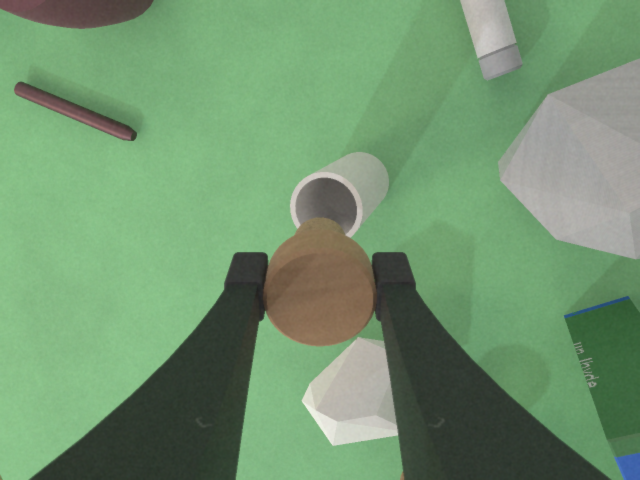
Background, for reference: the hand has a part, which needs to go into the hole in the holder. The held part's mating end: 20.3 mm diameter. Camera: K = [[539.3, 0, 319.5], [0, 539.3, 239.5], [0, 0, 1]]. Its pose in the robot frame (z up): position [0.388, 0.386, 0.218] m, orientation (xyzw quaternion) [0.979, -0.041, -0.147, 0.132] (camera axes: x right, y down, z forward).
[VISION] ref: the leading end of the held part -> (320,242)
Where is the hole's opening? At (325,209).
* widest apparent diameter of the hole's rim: 64 px
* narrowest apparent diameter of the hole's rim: 60 px
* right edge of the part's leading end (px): (346,241)
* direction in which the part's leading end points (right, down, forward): [0.00, -0.41, 0.91]
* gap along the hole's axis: 12.5 mm
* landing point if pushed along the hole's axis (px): (330,231)

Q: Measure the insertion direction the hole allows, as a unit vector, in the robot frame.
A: [0.00, 0.00, -1.00]

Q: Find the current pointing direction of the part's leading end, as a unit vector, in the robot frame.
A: [-0.26, 0.17, -0.95]

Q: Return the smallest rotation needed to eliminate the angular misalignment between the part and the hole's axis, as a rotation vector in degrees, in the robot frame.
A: [-10, -15, 0]

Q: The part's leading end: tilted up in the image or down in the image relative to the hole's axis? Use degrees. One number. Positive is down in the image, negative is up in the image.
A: -8

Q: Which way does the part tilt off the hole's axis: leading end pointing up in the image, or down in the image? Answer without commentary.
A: up

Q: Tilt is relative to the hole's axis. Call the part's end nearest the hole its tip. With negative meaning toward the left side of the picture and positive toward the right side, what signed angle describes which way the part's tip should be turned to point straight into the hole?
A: +16°

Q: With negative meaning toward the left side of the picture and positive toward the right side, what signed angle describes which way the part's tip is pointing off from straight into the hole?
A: -16°

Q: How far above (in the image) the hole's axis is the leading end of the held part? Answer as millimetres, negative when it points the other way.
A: -7.4

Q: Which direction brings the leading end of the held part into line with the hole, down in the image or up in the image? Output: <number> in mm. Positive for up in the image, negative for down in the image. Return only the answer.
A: 7.4

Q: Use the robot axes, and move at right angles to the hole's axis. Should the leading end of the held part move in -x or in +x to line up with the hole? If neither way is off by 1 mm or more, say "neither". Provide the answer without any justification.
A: neither
